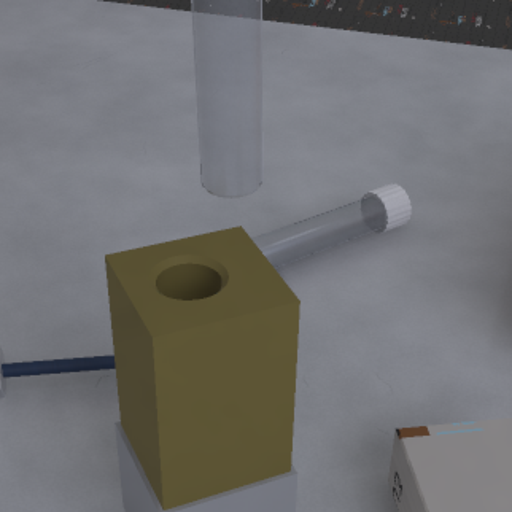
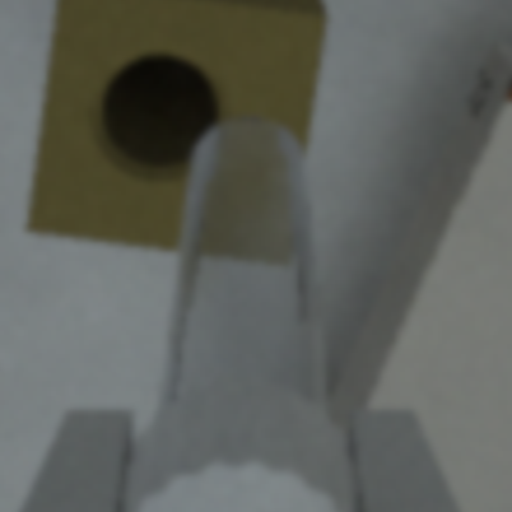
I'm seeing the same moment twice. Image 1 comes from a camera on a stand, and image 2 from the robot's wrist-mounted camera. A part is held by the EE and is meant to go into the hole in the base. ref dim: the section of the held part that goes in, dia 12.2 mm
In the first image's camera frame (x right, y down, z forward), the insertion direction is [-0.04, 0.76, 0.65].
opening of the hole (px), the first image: (188, 276)
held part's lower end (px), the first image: (231, 183)
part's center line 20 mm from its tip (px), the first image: (229, 87)
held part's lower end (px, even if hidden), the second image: (249, 171)
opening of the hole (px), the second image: (159, 114)
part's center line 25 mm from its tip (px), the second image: (246, 264)
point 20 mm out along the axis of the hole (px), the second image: (152, 171)
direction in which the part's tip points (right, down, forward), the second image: [0.01, -0.12, 0.99]
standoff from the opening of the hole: 18.9 mm
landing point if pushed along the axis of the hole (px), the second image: (245, 116)
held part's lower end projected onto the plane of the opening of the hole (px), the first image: (231, 263)
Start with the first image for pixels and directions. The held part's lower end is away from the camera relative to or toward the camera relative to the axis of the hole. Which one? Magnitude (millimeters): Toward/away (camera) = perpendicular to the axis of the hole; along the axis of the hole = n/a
4.5 mm away
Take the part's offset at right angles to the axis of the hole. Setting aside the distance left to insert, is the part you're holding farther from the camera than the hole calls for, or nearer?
Farther
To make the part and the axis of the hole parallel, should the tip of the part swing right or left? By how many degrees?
1.4° left
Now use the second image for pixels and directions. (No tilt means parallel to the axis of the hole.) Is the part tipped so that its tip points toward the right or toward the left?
Its tip points toward the right.
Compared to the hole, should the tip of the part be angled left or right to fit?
Left.
